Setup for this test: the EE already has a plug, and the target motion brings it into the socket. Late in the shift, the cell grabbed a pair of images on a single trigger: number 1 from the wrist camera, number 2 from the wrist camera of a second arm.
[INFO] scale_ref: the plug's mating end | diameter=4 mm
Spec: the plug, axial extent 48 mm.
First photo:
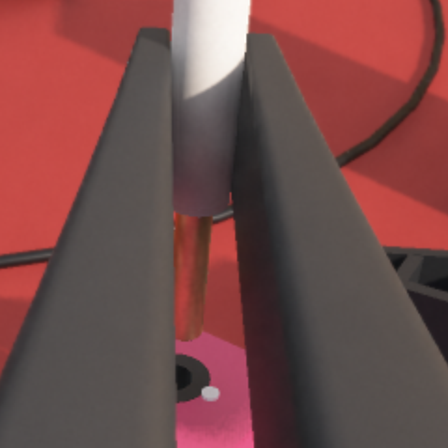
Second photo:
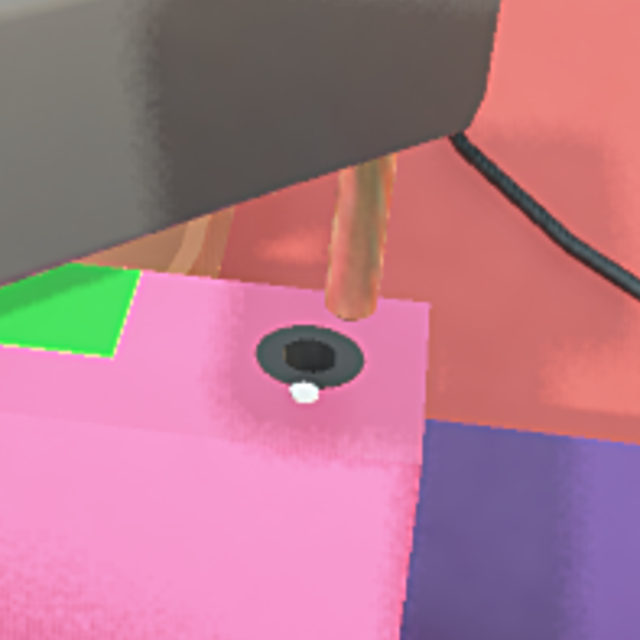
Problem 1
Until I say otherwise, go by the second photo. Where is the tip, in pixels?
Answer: x=349, y=310
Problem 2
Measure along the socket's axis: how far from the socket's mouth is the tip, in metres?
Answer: 0.004 m
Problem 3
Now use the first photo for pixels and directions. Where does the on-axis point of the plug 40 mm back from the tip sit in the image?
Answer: x=211, y=4
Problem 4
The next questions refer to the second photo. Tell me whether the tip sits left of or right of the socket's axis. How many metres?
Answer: Right, 0.003 m
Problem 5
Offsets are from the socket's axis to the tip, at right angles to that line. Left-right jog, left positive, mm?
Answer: 3 mm
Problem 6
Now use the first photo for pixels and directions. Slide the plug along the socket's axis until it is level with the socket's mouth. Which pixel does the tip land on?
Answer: x=183, y=363
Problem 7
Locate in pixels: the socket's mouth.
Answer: x=172, y=377
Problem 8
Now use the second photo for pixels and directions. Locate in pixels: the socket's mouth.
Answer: x=309, y=356
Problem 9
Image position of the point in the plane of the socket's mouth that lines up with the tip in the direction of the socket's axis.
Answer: x=344, y=357
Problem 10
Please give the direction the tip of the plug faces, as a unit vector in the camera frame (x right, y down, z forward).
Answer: [-0.05, 0.85, 0.52]
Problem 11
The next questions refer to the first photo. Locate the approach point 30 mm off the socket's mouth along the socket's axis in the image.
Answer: x=181, y=146
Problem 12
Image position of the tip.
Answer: x=184, y=333
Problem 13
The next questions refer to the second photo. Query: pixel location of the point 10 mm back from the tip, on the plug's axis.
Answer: x=363, y=198
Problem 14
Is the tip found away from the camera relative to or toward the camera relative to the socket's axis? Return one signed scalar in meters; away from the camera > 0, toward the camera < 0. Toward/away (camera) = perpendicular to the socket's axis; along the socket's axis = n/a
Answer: 0.000
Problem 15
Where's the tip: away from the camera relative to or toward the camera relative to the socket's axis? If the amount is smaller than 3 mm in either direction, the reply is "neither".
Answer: neither
